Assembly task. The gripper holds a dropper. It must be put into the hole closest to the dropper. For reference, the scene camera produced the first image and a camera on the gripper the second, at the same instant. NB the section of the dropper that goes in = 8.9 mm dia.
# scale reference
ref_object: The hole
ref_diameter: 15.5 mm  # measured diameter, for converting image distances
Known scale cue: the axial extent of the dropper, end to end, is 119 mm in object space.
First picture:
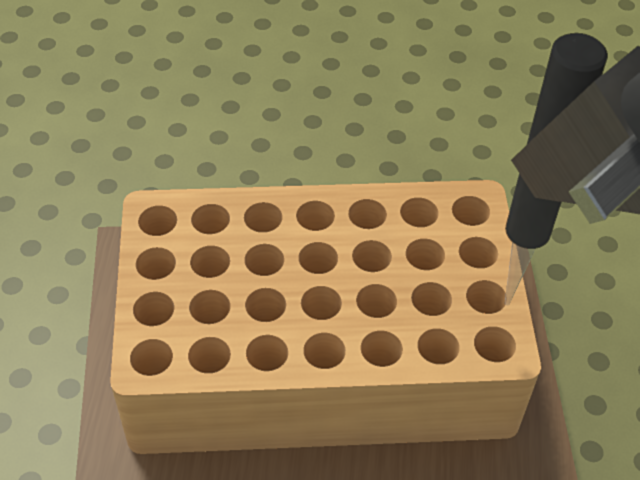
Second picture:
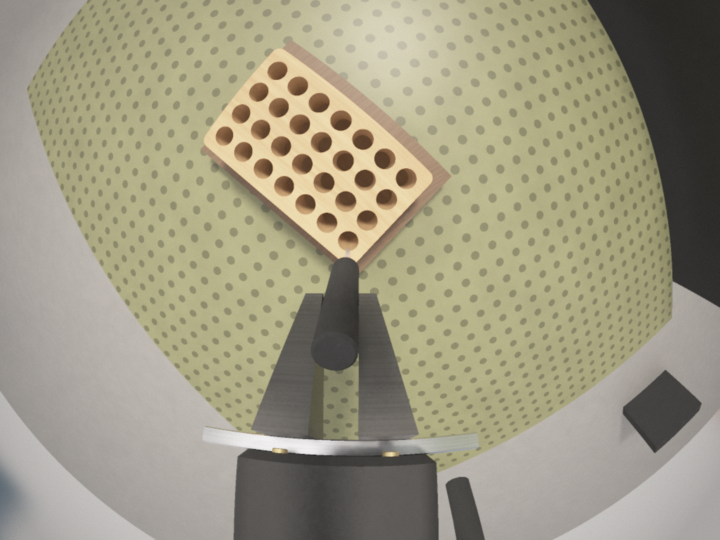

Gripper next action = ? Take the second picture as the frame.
It's lined up and straight, so guide it straight in.
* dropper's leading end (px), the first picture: [507, 303]
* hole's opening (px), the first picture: [494, 344]
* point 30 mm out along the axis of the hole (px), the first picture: [508, 298]
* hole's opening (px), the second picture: [348, 241]
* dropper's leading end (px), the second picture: [348, 249]
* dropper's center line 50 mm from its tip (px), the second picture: [344, 275]
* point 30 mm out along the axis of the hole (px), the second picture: [346, 251]
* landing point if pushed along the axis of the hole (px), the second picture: [349, 240]
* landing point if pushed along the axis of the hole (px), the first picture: [495, 341]
